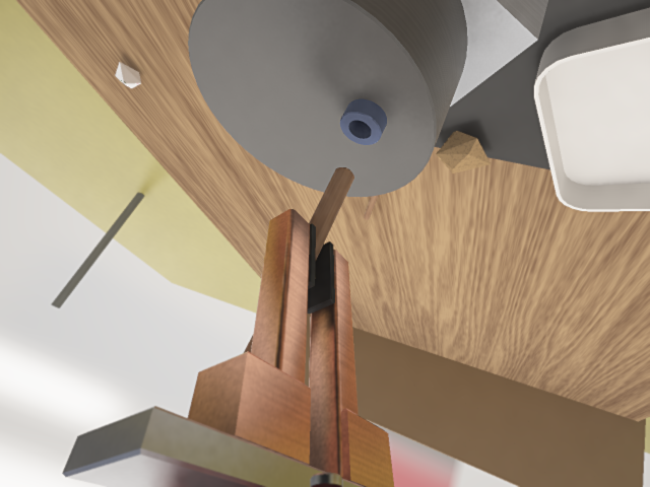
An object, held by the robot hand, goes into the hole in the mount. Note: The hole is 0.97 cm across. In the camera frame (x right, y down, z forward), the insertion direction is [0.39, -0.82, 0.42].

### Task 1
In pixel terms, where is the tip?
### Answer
[346, 171]

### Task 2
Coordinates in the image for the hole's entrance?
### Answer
[359, 129]

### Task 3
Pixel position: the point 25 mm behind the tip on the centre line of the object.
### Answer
[319, 225]

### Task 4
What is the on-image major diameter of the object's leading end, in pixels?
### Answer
13 px

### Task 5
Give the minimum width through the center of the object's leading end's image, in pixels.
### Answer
8 px

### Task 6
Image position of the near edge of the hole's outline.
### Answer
[363, 122]

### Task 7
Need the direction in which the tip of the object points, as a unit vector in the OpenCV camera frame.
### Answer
[0.39, -0.82, 0.42]

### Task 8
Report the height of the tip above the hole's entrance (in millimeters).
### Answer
21.6 mm

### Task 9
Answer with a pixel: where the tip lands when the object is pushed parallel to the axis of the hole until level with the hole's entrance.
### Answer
[366, 131]

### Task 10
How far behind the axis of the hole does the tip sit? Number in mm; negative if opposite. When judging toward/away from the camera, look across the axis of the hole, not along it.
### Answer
-0.9
